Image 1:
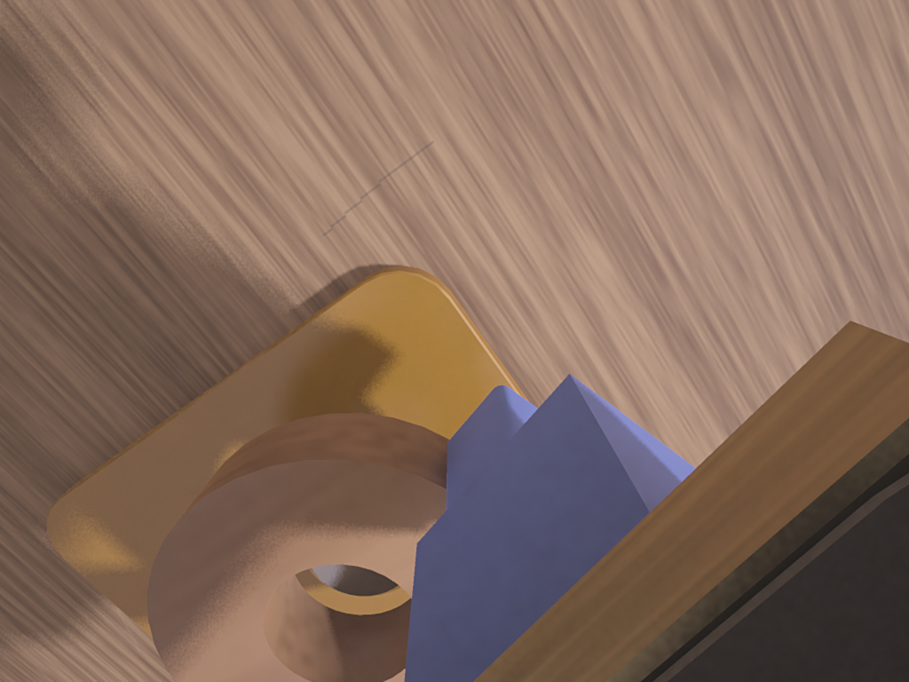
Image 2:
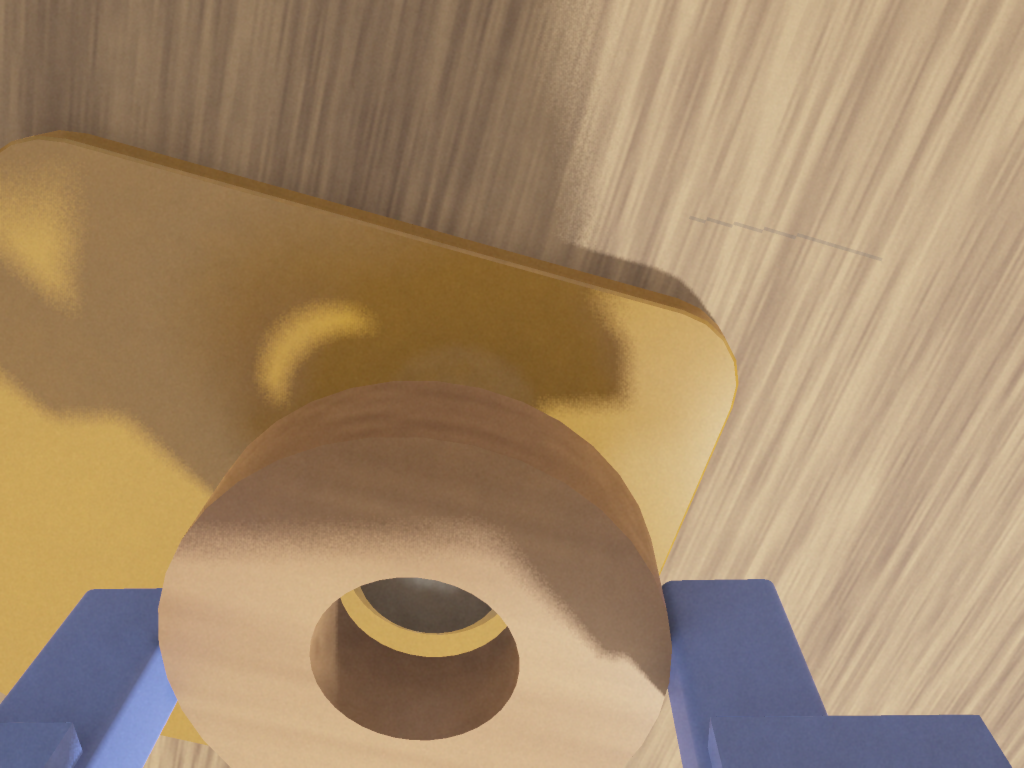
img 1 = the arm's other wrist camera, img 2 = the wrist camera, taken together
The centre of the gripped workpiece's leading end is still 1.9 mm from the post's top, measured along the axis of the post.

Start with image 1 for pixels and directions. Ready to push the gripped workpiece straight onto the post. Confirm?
Yes. It's lined up and straight, so guide it straight on.

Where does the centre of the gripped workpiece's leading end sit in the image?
(359, 561)

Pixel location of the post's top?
(360, 553)

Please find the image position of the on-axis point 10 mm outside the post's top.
(349, 599)

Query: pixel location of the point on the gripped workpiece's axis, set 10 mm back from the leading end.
(347, 609)

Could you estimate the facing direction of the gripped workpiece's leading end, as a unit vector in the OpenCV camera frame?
[0.00, -0.30, 0.95]

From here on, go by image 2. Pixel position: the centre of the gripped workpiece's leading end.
(429, 585)

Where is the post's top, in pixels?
(430, 575)

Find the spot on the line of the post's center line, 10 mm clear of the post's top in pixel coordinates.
(420, 629)

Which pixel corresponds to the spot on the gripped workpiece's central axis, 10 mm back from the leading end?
(418, 640)

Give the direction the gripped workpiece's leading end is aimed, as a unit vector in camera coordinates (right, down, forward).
[0.03, -0.41, 0.91]

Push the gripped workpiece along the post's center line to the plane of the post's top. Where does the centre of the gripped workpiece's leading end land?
(430, 575)

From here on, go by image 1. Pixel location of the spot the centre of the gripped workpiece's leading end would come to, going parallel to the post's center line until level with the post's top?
(361, 553)
